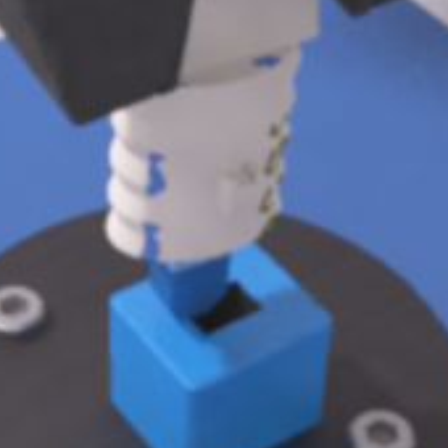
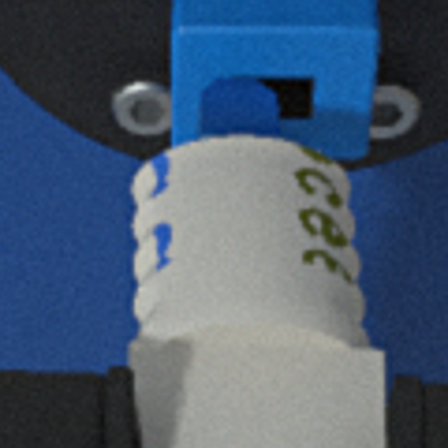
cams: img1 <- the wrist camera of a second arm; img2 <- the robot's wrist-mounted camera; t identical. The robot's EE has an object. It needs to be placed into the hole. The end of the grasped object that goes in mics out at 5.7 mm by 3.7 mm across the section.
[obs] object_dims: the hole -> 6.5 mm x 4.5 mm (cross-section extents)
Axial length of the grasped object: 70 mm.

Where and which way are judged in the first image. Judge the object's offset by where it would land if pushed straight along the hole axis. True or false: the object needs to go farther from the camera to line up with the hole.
True

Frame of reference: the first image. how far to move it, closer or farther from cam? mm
farther, 1 mm

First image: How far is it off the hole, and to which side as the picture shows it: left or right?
3 mm to the left

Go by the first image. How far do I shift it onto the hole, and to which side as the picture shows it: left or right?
3 mm to the right

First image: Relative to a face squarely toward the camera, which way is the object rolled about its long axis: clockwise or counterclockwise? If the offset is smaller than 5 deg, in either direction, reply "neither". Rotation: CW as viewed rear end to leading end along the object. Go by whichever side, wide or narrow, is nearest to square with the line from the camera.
Counterclockwise

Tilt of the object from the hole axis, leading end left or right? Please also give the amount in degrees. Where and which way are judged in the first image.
Left, 2 deg

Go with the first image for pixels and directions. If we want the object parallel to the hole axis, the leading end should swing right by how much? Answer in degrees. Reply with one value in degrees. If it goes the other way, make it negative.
+2

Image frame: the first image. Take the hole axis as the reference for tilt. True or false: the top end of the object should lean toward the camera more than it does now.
True

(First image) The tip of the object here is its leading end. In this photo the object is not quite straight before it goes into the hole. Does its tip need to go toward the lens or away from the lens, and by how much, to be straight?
Away from the lens, 2°

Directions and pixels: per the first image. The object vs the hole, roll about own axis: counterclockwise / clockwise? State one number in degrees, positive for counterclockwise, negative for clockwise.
-4
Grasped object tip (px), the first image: (186, 310)
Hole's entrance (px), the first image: (220, 307)
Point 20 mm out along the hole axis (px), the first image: (230, 134)
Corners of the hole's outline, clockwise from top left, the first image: (176, 306), (235, 278), (264, 308), (205, 337)
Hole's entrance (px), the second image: (271, 97)
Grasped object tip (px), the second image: (234, 87)
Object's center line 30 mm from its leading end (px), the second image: (254, 387)
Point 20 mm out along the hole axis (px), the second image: (274, 287)
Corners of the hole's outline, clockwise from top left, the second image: (230, 75), (315, 76), (312, 119), (229, 118)
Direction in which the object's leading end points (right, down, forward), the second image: [0.04, -0.73, 0.68]
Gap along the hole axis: 0 mm
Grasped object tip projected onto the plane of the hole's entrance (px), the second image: (234, 86)
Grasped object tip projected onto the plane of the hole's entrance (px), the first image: (186, 312)
